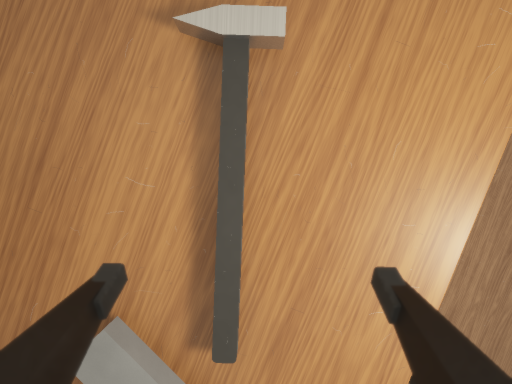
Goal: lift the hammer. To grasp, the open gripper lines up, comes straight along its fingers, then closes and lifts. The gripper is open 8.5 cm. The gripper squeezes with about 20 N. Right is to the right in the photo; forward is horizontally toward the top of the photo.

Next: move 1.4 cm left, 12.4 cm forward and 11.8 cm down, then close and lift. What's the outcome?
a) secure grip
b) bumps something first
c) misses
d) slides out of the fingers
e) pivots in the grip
a

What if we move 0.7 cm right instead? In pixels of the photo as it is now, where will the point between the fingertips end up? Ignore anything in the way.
(268, 273)

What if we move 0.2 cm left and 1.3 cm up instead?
(242, 286)

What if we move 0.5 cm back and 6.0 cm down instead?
(252, 249)

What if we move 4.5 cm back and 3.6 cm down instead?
(251, 344)

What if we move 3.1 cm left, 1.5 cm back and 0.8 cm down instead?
(167, 306)

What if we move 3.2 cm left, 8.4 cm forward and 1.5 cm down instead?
(167, 48)

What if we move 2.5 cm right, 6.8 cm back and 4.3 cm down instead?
(301, 382)

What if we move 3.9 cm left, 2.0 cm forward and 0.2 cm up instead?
(133, 217)
